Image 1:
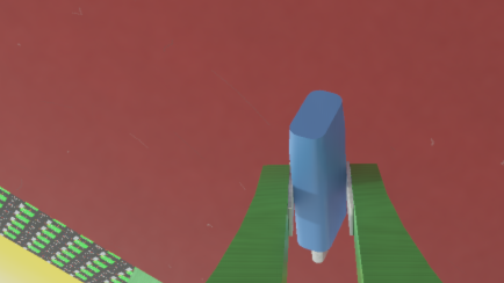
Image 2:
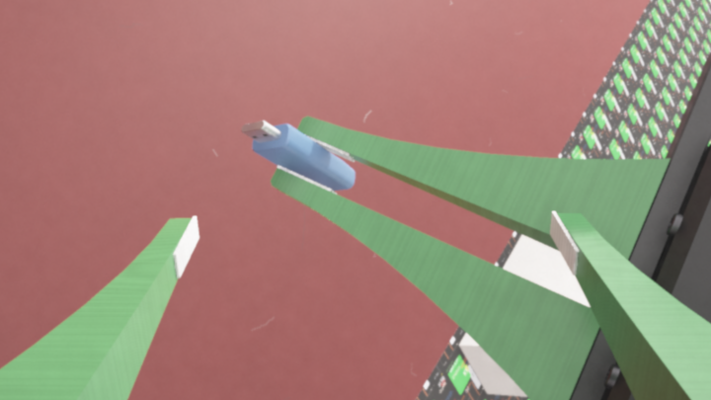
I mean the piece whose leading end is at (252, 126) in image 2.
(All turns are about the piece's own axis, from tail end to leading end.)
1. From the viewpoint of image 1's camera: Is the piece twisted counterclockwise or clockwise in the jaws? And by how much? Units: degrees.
Clockwise, 23°
